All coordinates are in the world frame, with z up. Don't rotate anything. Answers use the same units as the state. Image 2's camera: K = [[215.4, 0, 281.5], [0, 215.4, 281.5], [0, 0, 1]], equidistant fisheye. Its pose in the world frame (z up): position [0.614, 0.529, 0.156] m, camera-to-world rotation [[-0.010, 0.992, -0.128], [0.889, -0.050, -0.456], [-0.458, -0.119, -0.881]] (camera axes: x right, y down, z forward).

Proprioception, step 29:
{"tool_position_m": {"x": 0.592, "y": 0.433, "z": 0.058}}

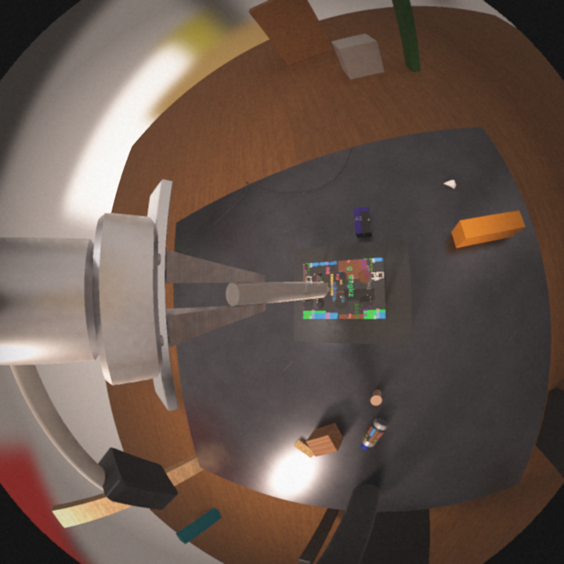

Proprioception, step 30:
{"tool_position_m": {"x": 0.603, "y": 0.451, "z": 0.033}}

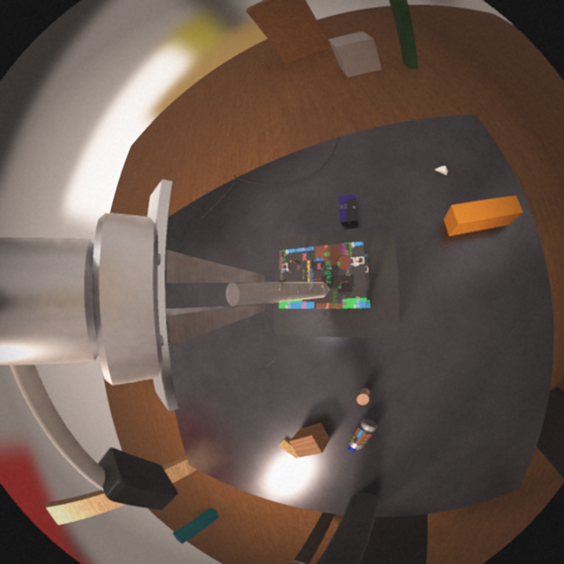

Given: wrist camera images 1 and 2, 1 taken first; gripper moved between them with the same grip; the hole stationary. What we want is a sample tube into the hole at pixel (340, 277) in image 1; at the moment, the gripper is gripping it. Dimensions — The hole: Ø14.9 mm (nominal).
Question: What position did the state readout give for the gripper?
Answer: {"x": 0.603, "y": 0.451, "z": 0.033}
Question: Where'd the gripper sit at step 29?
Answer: {"x": 0.592, "y": 0.433, "z": 0.058}
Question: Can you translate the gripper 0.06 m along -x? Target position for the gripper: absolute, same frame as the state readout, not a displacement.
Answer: {"x": 0.543, "y": 0.451, "z": 0.033}
